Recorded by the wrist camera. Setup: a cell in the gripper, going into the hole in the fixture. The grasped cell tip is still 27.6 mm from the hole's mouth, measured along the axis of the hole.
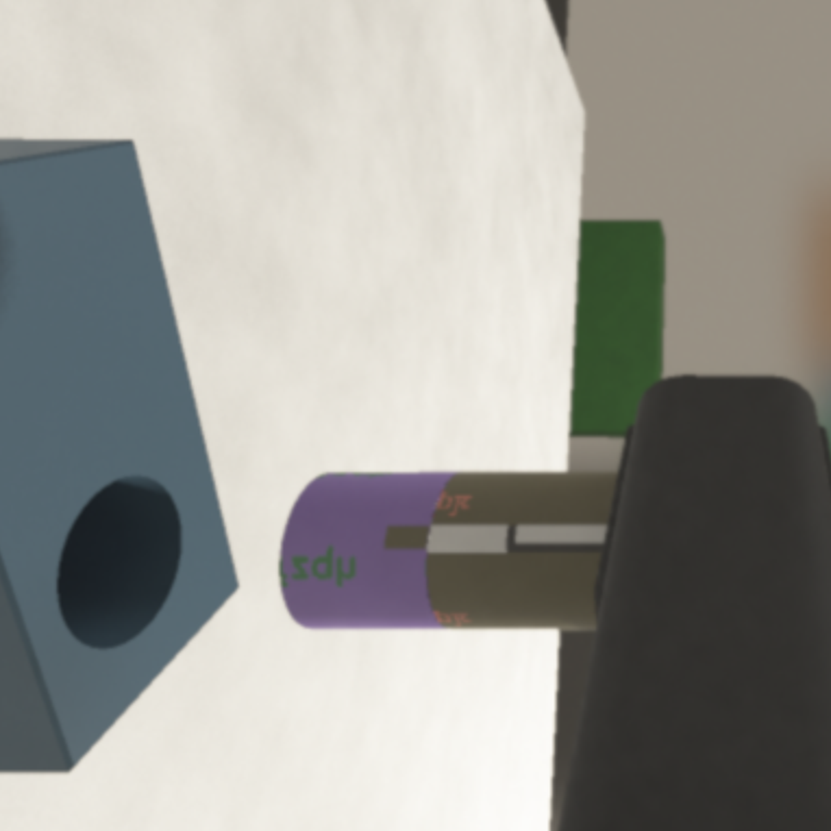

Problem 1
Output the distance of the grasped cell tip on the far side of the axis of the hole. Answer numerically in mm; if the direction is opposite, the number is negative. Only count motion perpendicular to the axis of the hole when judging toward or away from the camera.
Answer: -1.3
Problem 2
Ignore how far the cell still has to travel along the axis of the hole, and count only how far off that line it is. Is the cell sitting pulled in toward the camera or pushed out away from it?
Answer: Pulled in toward the camera, 1.3 mm.
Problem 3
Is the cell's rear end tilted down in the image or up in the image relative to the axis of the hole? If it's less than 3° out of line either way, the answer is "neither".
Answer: neither
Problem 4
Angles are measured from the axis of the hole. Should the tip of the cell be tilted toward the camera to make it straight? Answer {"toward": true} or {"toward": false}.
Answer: {"toward": true}
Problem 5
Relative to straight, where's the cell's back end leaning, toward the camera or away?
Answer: It's leaning toward the camera.
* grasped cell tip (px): (321, 548)
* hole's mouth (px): (125, 559)
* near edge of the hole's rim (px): (59, 560)
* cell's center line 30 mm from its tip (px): (536, 548)
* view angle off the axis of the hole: 55°
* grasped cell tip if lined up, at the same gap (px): (324, 560)
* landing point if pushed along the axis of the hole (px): (121, 548)
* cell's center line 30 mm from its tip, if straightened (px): (538, 549)
